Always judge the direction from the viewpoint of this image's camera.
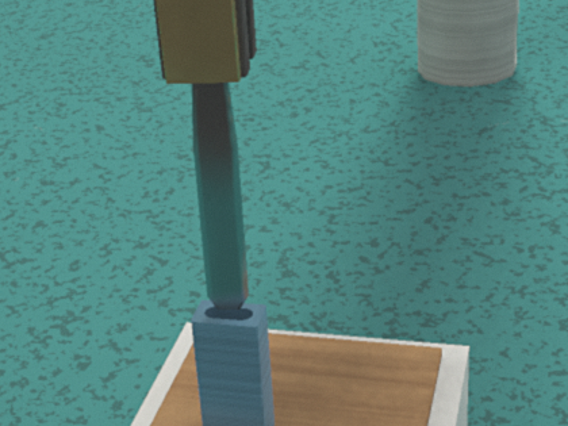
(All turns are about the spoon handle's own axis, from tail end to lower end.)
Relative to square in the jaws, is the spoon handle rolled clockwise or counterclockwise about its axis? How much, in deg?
2 degrees counterclockwise
